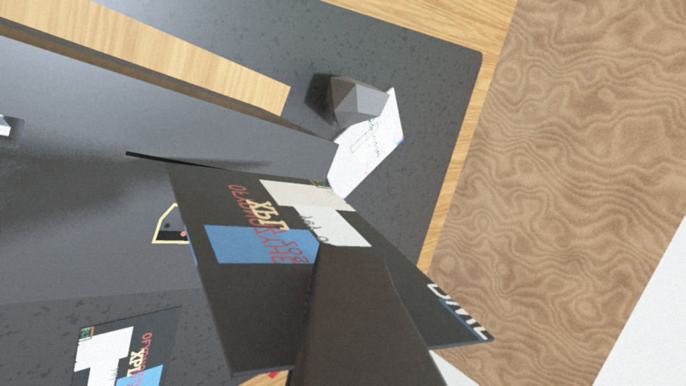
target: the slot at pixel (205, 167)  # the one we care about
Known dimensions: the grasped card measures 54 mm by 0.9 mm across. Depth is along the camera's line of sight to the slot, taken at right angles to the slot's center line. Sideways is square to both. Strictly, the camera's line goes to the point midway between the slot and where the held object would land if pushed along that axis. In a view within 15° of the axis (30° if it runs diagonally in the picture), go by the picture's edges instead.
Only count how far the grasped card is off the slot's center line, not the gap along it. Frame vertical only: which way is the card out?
Toward the top
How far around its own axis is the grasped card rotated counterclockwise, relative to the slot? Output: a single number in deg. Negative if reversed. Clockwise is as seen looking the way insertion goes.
+9
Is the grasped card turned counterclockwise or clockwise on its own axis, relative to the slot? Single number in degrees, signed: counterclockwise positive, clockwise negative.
+9
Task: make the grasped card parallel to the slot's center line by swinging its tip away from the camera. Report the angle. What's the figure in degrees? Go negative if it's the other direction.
-17
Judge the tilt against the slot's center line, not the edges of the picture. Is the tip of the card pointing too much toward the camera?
No
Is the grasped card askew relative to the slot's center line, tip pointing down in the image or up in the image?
Up
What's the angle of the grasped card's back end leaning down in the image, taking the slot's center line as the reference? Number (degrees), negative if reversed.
+10
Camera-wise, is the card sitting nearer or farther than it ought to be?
farther
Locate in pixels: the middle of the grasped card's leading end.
(251, 173)
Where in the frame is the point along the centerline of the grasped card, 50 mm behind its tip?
(308, 248)
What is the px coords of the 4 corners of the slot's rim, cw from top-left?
(129, 151), (263, 175), (262, 179), (128, 155)
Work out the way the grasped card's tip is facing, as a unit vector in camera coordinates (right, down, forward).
[-0.45, -0.40, 0.80]
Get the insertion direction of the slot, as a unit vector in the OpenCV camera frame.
[-0.71, -0.39, 0.59]
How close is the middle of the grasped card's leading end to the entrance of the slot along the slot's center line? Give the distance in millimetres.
15.5 mm
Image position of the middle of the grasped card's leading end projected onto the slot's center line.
(230, 184)
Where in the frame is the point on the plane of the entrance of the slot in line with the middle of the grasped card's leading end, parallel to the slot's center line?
(226, 157)
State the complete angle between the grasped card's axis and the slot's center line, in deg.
19°
